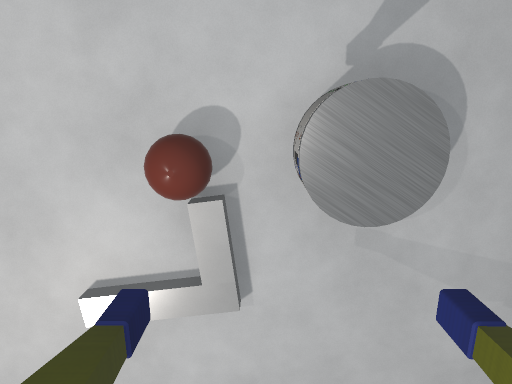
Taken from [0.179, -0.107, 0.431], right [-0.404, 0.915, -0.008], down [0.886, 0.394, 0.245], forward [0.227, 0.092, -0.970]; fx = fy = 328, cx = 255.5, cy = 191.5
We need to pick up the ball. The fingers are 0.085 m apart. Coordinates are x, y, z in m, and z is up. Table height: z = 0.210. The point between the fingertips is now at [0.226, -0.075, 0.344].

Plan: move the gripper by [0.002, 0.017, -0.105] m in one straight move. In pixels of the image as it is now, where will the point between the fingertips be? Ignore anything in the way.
[299, 218]

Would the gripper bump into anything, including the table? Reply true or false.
true

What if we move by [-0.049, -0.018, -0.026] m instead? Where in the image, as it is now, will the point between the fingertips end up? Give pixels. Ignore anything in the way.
[300, 121]

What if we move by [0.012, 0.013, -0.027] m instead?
[302, 301]

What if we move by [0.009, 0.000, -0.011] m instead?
[277, 305]

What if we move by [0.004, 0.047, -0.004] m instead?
[417, 359]

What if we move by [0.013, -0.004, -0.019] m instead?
[263, 299]

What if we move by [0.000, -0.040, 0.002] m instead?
[163, 255]
